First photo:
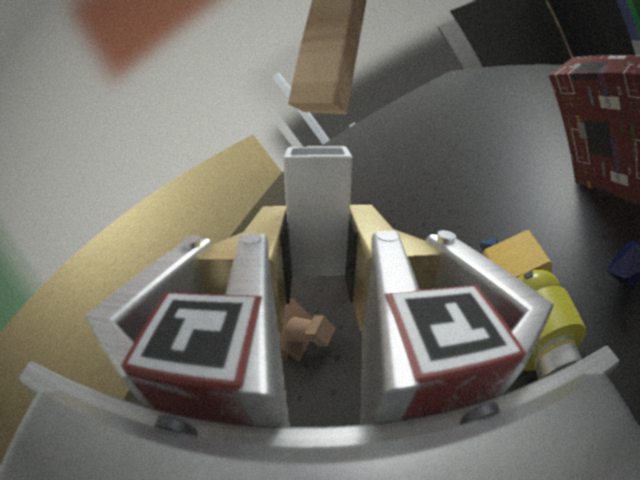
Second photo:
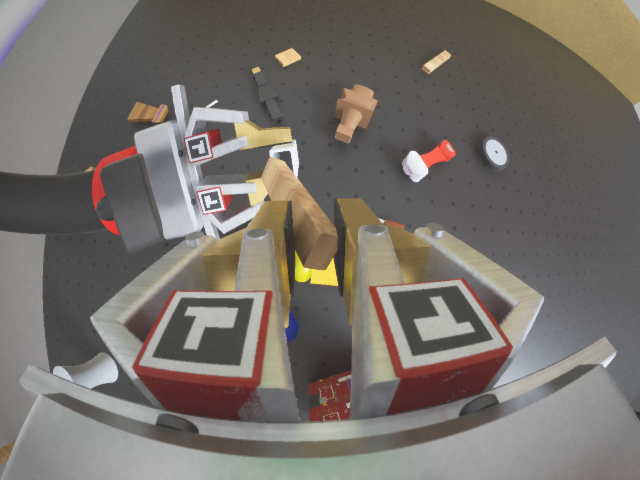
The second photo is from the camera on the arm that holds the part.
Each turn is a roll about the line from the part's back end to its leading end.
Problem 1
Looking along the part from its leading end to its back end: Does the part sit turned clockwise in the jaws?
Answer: no
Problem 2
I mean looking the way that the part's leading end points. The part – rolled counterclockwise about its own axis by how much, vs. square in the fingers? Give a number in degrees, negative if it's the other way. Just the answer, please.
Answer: -28
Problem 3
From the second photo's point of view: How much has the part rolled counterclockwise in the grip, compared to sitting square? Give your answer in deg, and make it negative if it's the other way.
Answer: -28
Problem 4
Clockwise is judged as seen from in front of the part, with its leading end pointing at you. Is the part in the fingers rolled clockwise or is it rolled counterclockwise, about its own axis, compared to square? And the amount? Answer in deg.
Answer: counterclockwise, 28°
